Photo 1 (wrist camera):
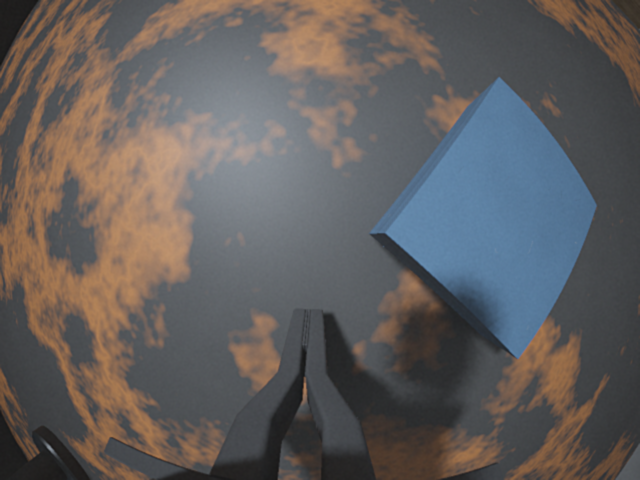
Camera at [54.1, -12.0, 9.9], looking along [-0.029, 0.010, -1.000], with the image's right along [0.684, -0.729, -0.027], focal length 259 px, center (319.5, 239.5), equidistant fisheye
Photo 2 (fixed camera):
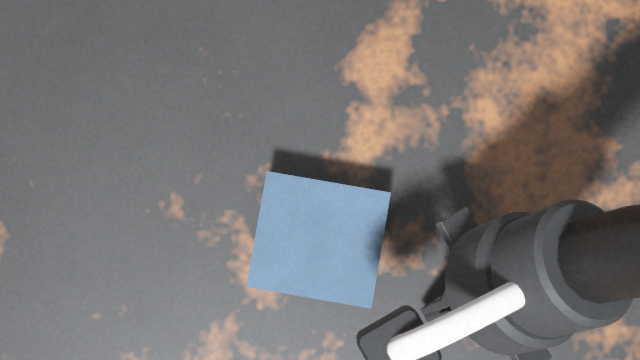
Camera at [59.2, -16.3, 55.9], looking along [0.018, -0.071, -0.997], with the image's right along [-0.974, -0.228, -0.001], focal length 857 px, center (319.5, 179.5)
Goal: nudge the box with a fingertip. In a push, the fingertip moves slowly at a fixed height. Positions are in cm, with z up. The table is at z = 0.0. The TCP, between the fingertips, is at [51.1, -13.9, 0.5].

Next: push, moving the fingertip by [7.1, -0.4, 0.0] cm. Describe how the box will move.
It slides, and turns clockwise by about 25° (seen from above).

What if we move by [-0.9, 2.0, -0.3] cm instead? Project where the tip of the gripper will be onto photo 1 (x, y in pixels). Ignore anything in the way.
[257, 307]

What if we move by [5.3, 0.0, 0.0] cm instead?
[404, 227]

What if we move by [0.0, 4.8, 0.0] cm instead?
[218, 241]
